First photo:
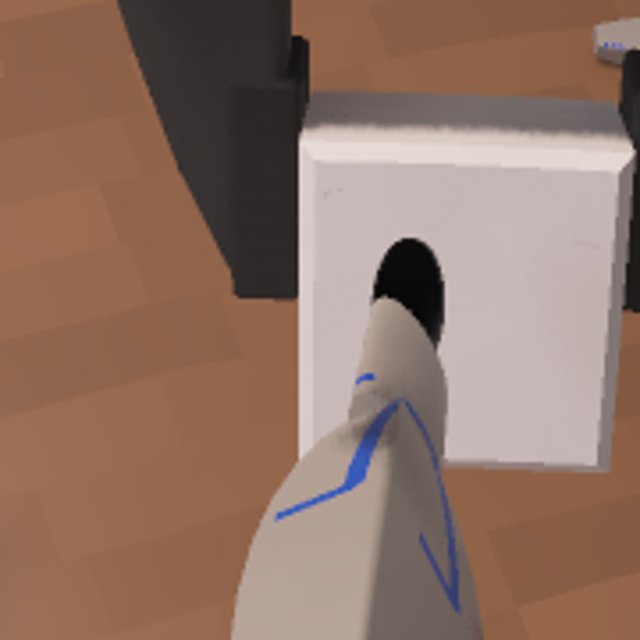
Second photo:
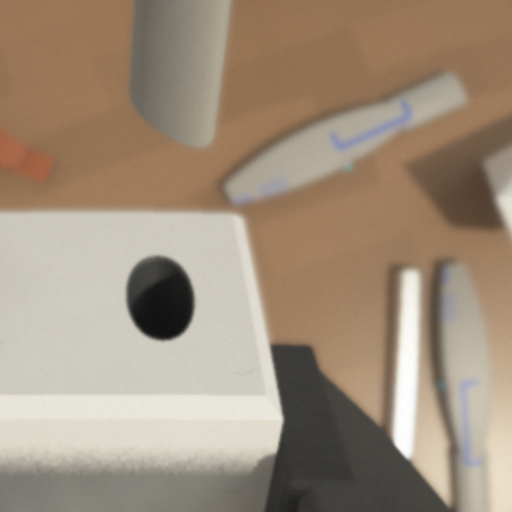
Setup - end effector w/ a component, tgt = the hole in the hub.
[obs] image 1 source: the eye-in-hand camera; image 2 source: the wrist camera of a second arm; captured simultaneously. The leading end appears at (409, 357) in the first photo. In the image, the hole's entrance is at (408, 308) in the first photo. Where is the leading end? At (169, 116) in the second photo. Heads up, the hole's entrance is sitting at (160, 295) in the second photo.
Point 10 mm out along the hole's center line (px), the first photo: (407, 349)

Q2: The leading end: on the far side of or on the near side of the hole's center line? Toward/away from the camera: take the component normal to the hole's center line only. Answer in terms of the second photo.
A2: Near side

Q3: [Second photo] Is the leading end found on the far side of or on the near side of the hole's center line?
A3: Near side
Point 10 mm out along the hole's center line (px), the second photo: (164, 201)

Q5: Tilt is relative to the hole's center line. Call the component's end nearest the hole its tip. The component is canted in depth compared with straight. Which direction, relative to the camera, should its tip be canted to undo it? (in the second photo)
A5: Toward the camera

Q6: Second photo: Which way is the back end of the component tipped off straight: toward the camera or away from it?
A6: The back end is tipped toward the camera.
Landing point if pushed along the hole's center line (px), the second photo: (159, 315)
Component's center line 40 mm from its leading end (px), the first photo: (376, 584)

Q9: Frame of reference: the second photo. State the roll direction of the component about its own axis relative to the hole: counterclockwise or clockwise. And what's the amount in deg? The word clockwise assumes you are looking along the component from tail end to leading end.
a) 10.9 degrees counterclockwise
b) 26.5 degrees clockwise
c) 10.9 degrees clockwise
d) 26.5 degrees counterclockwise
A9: d

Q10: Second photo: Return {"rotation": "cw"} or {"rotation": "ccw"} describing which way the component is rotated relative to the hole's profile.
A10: {"rotation": "ccw"}
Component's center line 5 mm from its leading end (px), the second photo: (174, 56)
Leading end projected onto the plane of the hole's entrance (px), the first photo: (411, 275)
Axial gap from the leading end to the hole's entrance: 19.4 mm

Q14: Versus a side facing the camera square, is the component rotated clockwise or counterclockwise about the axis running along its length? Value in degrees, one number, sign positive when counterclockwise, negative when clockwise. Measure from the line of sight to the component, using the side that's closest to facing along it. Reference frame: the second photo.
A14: 31.9

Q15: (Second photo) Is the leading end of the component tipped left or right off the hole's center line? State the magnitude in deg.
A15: Left, 2.5 degrees

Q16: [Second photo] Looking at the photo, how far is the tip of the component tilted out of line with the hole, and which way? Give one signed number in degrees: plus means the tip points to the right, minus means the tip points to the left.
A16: -2.5°
